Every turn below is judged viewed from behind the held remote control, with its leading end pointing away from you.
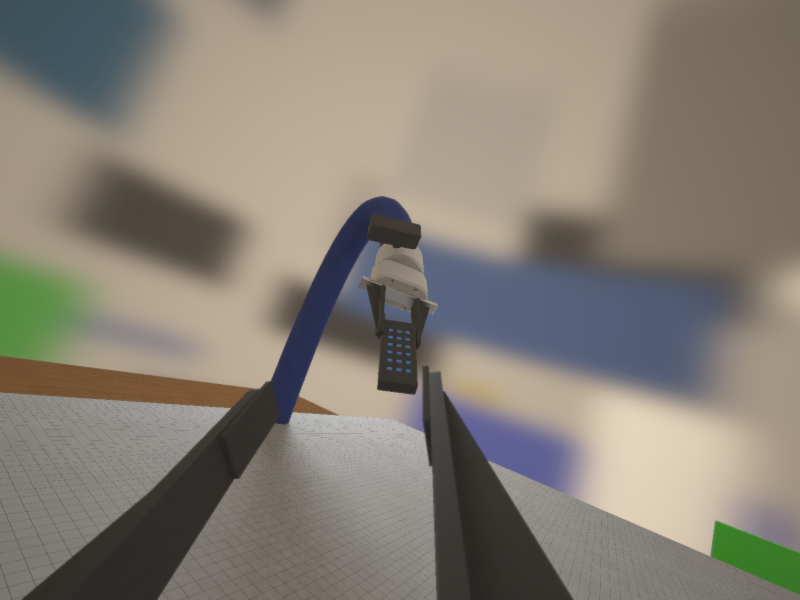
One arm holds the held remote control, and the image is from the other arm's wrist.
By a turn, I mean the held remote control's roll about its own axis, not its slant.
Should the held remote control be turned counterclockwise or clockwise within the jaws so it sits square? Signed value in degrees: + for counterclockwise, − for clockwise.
14
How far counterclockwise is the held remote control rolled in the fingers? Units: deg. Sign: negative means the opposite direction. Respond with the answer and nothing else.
-14
